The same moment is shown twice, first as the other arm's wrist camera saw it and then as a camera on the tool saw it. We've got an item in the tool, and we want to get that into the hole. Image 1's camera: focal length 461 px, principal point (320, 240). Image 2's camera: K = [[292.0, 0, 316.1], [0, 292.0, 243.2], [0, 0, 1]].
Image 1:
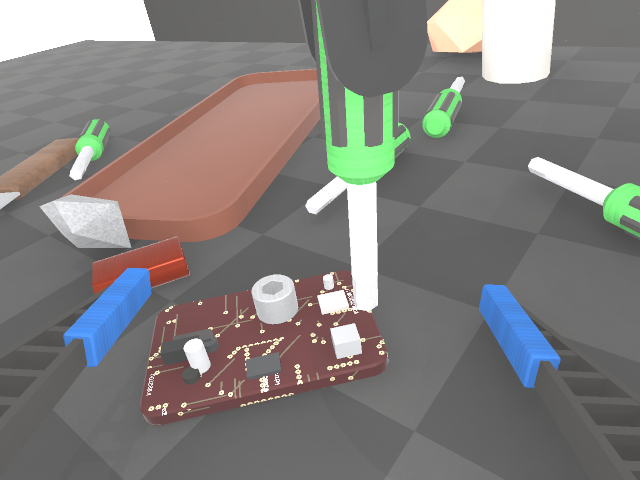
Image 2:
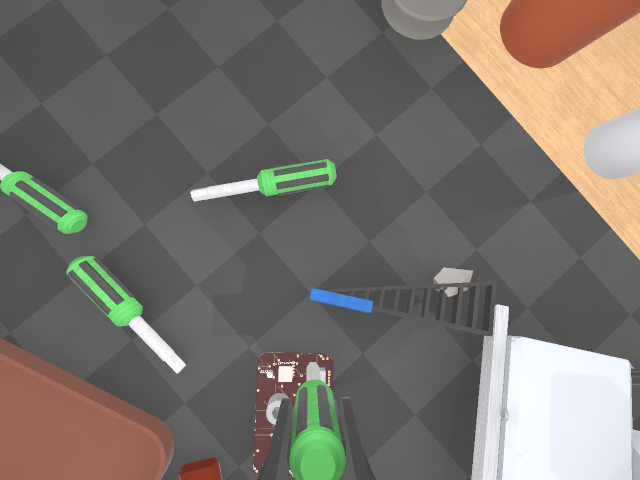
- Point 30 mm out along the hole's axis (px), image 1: (251, 200)
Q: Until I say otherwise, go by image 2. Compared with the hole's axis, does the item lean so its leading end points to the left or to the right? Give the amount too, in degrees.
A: 1 degree right
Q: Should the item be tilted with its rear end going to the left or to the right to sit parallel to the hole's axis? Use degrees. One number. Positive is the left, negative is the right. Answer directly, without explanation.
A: -1
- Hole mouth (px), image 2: (278, 413)
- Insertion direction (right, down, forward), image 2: [-0.05, 0.06, 1.00]
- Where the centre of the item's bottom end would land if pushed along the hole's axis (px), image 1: (366, 307)
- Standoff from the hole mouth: 1.2 mm
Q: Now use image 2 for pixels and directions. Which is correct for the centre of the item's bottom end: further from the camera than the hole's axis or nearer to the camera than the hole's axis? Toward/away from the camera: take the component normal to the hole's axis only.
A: Nearer
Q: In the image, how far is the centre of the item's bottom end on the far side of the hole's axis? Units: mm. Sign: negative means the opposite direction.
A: -25.0
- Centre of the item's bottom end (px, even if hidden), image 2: (312, 367)
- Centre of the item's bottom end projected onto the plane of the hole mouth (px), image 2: (312, 366)
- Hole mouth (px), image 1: (272, 287)
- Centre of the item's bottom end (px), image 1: (365, 304)
